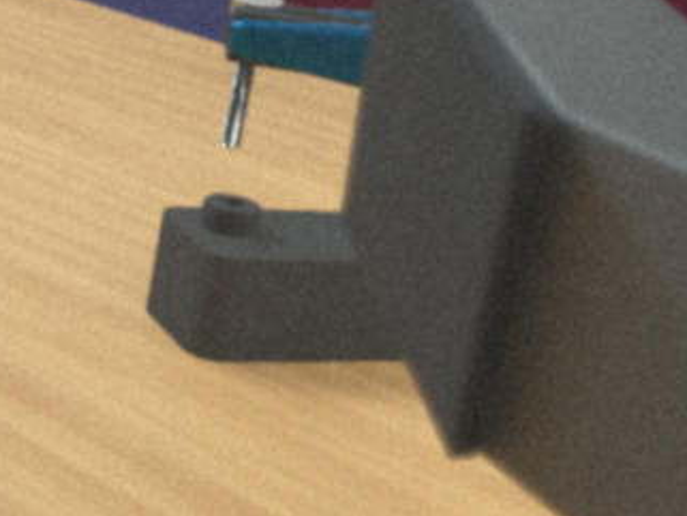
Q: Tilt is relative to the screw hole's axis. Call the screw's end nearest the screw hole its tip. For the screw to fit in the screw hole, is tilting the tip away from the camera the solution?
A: No
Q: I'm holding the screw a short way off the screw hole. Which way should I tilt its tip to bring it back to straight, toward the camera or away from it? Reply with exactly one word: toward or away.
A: toward
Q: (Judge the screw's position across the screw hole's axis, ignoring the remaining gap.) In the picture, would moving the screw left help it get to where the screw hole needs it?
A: No
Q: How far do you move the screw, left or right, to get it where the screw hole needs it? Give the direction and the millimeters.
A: 2.5 mm right
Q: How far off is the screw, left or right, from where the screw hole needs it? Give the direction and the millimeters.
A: 2.5 mm left
